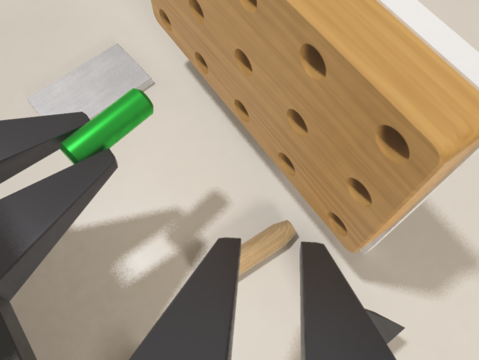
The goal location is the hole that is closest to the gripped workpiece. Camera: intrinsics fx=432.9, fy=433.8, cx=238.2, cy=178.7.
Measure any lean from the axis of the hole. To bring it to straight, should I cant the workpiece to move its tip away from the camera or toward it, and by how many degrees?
Tip toward the camera, 5°
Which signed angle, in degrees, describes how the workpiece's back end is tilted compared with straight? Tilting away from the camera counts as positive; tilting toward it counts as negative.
-5°
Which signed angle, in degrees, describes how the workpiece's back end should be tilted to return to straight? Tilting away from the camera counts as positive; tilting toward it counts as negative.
+5°
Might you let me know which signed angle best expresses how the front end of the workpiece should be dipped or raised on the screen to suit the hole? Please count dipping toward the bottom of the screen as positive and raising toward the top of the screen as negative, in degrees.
+9°
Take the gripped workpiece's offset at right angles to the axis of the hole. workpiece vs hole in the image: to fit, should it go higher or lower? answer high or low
low
